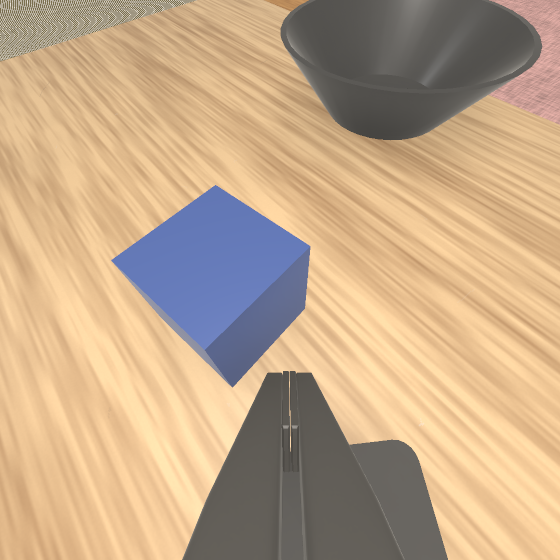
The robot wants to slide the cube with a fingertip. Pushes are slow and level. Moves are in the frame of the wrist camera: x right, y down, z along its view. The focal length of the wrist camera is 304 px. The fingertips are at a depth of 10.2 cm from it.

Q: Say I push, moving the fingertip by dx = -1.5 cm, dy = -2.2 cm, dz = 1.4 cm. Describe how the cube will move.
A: It slides along with almost no turn.

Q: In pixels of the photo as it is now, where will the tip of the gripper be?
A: [249, 319]

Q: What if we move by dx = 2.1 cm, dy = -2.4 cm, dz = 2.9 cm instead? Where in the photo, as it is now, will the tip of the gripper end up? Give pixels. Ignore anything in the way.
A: [336, 308]
